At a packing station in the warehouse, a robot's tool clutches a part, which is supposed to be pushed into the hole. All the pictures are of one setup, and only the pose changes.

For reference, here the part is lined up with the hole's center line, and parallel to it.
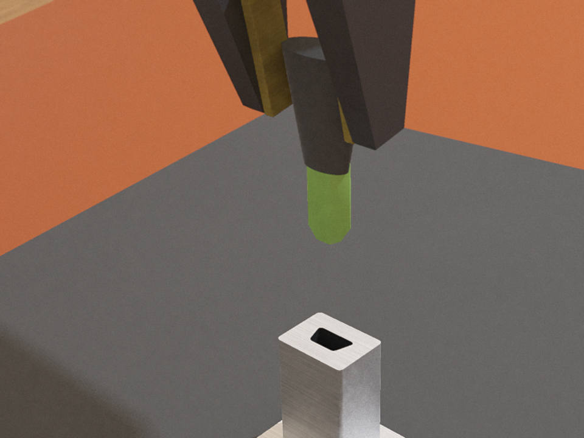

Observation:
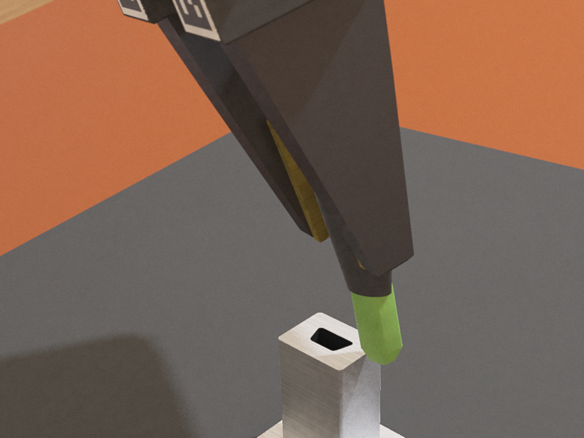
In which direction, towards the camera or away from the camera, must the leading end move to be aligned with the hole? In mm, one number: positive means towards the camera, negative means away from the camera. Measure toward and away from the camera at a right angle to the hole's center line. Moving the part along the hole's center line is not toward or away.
-8.1

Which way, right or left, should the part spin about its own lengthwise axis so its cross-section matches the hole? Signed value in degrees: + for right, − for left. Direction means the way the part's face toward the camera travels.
0

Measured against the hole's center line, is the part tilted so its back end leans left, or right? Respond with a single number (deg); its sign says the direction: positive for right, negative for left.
-9

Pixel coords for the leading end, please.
(381, 359)

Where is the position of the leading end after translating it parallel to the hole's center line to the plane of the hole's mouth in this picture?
(381, 362)

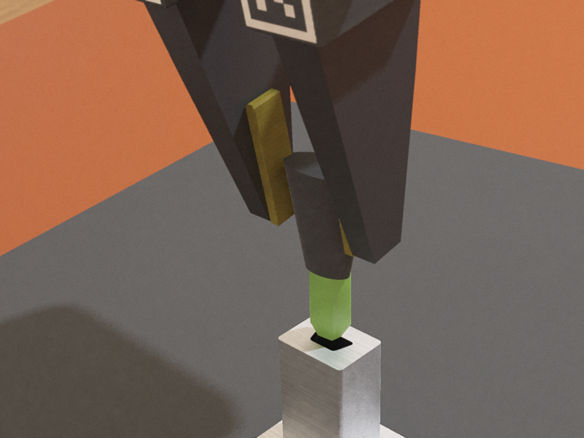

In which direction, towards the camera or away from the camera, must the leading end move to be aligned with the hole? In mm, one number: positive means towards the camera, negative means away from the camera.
1.8

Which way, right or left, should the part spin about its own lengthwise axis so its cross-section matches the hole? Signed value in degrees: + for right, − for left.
-7

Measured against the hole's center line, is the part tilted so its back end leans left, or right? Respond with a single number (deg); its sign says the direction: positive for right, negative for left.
0

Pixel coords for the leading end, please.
(328, 334)

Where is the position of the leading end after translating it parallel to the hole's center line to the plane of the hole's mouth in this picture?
(328, 335)

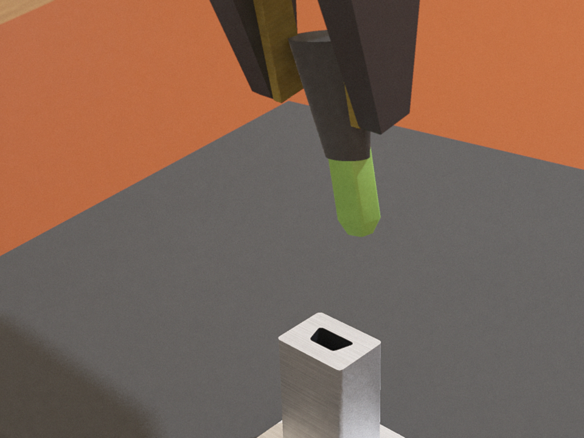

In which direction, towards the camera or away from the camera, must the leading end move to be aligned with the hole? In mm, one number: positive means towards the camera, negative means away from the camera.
-1.2

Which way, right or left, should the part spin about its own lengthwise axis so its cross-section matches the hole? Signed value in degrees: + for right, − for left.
0

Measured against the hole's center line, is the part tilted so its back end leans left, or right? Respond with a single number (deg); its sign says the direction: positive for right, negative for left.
-8

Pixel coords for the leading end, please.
(359, 233)

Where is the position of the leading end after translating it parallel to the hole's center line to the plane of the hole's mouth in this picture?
(359, 343)

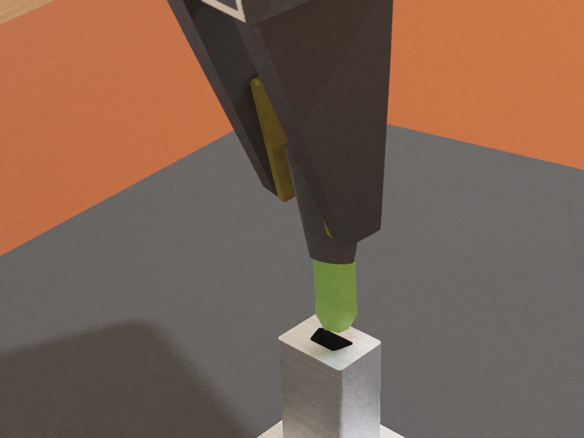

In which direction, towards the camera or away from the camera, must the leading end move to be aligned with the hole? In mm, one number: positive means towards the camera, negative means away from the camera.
1.0

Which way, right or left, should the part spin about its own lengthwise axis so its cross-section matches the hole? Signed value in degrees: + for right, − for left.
-9

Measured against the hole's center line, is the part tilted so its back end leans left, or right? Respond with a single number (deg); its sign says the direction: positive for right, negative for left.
-1

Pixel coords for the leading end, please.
(334, 328)

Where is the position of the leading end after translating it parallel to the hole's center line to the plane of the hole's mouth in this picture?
(334, 337)

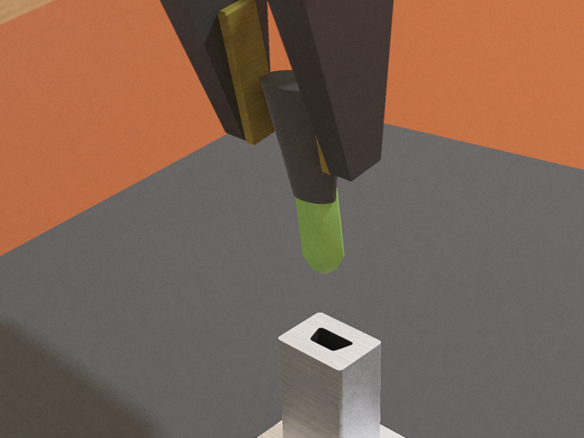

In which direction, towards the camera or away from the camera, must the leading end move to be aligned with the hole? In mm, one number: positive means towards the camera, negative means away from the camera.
-1.9

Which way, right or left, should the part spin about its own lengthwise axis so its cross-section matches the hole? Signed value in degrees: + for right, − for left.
2

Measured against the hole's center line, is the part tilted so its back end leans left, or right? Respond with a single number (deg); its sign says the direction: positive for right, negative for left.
-5

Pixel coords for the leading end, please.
(322, 268)

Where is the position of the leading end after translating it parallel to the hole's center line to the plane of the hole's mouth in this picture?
(324, 345)

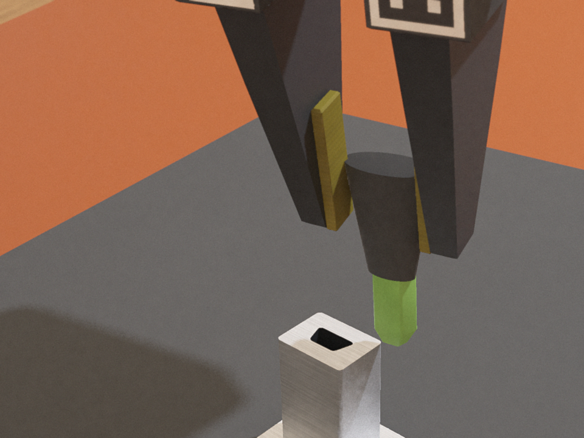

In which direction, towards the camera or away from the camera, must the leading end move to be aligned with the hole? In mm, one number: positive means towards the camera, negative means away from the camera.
-3.1

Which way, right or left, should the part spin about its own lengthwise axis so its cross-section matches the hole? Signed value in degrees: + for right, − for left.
-8

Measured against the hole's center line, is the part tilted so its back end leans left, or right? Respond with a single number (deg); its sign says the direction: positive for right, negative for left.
-2

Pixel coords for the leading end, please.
(393, 341)

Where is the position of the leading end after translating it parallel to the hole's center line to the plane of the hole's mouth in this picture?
(393, 348)

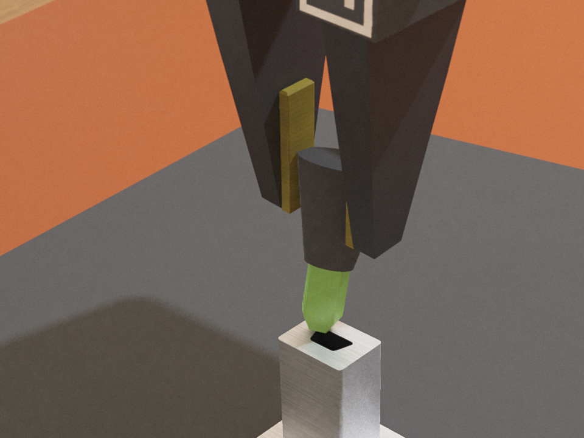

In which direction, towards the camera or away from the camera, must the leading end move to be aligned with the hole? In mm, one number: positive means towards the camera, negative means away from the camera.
3.9

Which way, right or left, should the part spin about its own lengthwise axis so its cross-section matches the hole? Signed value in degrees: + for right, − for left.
-31

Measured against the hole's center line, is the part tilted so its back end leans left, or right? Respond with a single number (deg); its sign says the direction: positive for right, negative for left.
9

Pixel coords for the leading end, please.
(318, 327)

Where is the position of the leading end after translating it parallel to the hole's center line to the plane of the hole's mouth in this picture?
(318, 330)
